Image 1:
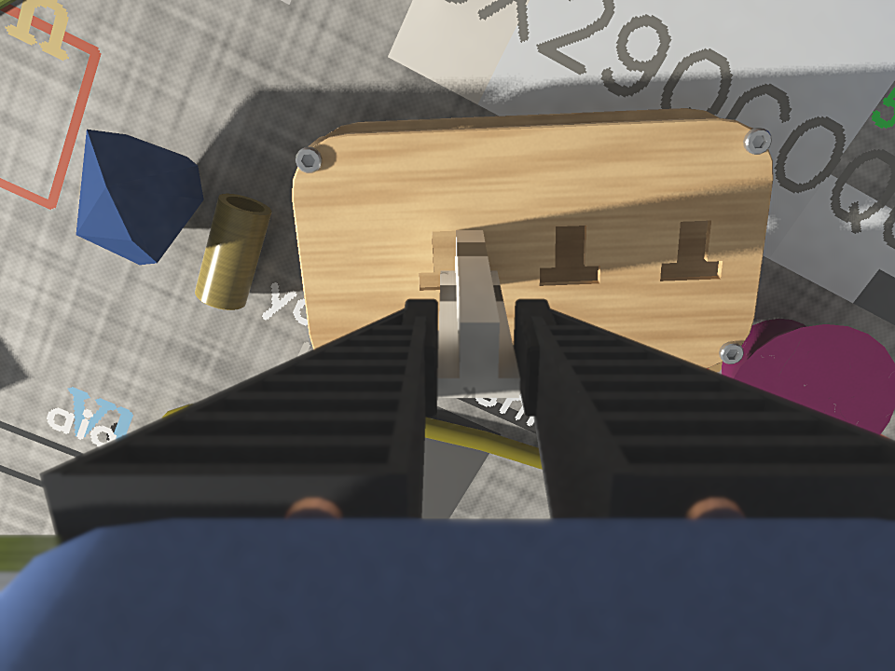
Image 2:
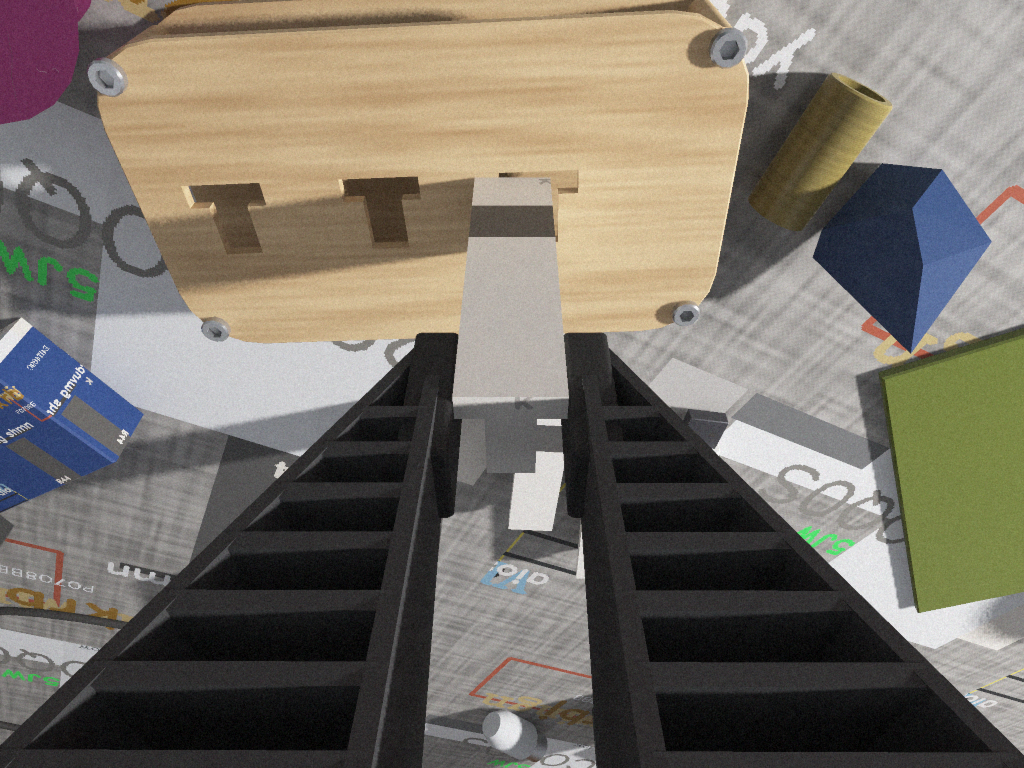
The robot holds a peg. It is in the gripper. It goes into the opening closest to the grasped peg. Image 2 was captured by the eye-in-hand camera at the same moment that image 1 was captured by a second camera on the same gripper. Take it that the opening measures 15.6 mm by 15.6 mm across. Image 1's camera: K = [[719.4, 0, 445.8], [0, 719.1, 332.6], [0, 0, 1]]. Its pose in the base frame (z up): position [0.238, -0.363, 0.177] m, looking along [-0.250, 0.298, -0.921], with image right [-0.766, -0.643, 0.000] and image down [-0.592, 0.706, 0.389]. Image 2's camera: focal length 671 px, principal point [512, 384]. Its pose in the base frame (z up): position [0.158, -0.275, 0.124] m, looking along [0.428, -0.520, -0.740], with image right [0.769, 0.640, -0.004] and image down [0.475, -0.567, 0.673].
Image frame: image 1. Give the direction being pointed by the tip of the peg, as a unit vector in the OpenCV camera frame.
[0.00, -0.39, 0.92]

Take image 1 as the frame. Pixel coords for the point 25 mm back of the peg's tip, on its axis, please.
[472, 290]

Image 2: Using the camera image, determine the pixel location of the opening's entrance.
[538, 208]

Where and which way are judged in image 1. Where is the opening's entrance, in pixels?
[448, 260]

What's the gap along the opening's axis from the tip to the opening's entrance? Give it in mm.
0 mm

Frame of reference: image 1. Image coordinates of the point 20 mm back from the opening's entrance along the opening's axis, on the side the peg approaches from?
[448, 286]

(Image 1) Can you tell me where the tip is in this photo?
[469, 258]

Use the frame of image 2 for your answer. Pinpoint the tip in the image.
[512, 212]

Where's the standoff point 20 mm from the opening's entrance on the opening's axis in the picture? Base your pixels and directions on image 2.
[541, 261]

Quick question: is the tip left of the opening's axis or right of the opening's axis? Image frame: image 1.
right

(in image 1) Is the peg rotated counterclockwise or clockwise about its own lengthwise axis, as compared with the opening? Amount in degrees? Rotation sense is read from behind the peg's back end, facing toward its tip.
2° clockwise

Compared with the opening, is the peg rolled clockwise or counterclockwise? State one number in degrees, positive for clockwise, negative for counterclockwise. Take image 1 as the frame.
+2

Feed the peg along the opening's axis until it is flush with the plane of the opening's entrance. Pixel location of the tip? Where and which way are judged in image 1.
[468, 258]

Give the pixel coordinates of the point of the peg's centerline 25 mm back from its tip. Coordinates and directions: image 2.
[512, 281]

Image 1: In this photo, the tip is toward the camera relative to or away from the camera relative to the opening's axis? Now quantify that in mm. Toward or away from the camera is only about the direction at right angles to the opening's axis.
0 mm

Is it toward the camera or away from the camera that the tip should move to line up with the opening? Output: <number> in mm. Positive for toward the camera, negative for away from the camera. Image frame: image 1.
0

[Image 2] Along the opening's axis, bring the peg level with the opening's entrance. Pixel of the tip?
[512, 211]

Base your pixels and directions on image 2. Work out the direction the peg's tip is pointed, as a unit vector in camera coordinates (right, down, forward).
[0.00, -0.67, 0.74]

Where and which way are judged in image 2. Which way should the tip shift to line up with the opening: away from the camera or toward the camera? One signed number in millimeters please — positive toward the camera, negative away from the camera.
+1
